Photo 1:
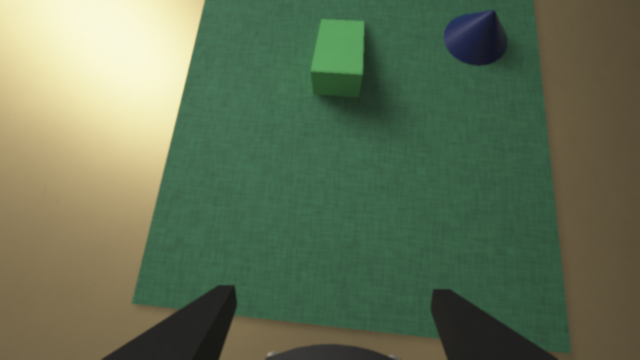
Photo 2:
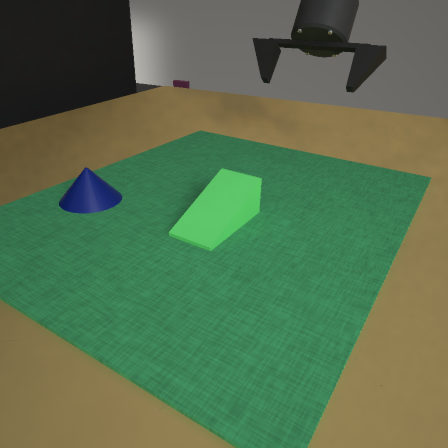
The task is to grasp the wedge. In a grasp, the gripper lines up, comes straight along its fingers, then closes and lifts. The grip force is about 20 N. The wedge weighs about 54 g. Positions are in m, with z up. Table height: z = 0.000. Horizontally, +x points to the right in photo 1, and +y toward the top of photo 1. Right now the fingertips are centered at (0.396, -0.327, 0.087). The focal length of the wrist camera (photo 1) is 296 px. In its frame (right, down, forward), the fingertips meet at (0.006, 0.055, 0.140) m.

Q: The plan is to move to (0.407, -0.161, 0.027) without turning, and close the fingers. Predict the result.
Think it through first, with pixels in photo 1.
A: Open fingertips: (286, 70) and (400, 68)
Their height above the table: 0.027 m
Way in: clear.
The fingers overlap it by 0.010 m from their tips.
Width at the pads: 0.040 m
Once gripped, the pads press on it head-on.
Weight: about 54 g
Center of mass: (338, 59)
The pads can hold that.
Answer: It's held firmly, and lifts cleanly.
